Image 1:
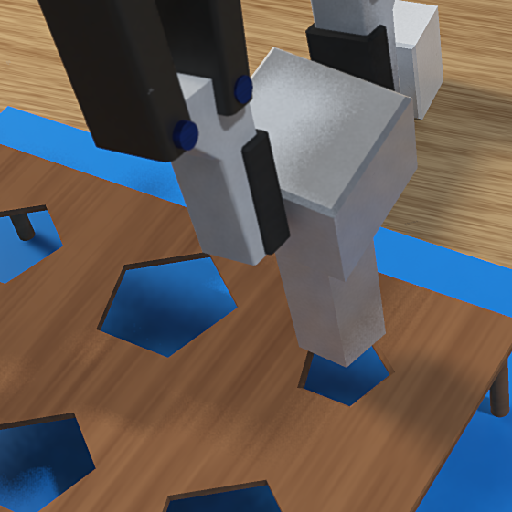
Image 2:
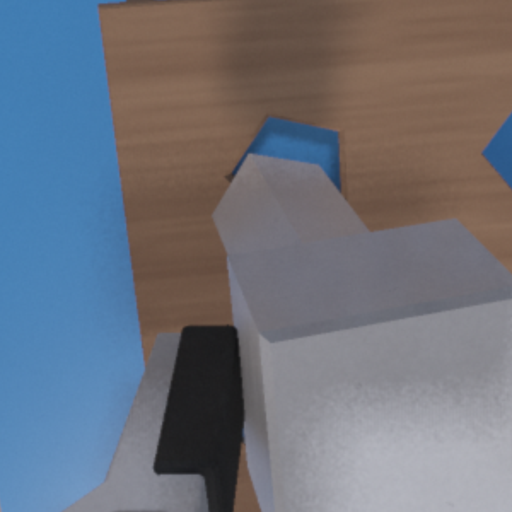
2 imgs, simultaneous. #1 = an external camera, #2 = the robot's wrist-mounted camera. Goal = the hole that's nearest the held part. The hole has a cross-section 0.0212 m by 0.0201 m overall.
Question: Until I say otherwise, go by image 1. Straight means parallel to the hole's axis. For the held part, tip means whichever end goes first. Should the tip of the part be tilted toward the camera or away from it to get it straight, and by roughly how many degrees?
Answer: Toward the camera, 10°
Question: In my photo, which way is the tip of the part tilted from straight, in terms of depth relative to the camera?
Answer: Away from the camera
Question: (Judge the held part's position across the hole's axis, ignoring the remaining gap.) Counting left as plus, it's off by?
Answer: -0.9 mm
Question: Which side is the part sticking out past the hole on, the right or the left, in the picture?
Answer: right
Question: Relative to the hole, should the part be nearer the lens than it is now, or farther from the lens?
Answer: Nearer
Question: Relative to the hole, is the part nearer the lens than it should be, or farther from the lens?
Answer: Farther
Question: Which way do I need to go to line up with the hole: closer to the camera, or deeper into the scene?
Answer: Closer to the camera.
